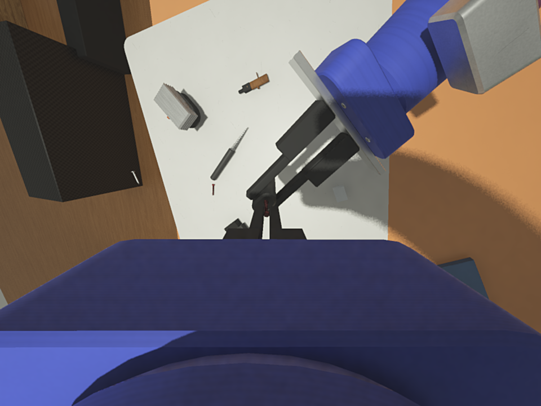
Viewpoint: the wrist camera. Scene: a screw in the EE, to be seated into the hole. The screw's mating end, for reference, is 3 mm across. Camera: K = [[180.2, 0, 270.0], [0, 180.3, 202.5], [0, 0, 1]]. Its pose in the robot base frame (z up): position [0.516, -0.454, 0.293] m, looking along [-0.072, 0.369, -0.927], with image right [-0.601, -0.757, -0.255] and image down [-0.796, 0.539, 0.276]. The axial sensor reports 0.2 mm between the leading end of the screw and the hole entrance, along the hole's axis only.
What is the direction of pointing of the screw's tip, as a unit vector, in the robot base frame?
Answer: [0.43, 0.04, -0.90]

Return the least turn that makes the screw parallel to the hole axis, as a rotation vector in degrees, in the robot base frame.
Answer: [-2, 2, -1]

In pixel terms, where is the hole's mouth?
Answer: (266, 202)

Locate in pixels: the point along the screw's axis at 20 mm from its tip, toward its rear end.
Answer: (266, 214)

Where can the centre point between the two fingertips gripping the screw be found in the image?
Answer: (266, 212)

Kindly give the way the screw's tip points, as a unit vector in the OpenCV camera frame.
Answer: [-0.06, -0.57, 0.82]

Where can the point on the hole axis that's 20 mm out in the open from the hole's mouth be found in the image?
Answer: (265, 215)

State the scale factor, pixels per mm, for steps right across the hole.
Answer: 1.1

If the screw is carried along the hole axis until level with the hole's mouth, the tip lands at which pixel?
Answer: (265, 200)

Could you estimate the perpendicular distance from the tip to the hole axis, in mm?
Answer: 1.7 mm
